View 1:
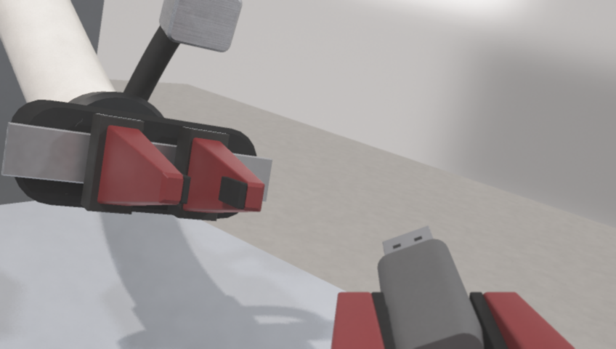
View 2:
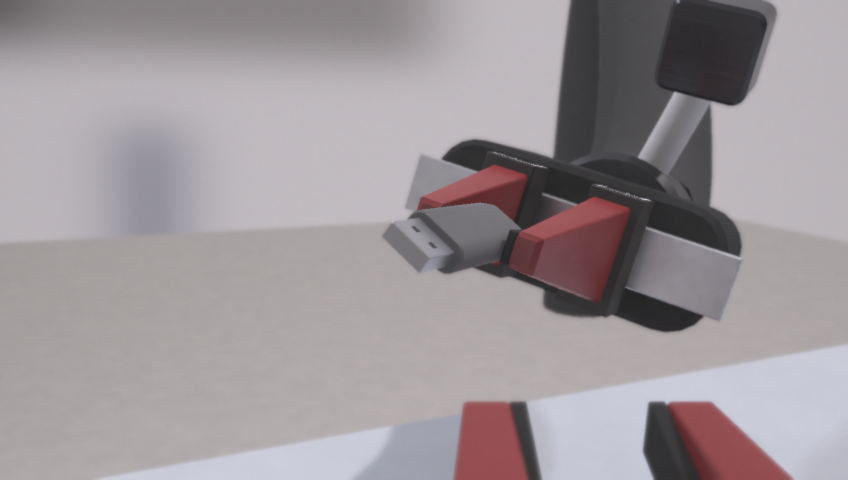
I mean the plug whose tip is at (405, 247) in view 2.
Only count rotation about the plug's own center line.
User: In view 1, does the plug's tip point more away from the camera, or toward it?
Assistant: away

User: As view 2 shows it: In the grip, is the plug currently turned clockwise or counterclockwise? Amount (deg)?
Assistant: 22° clockwise
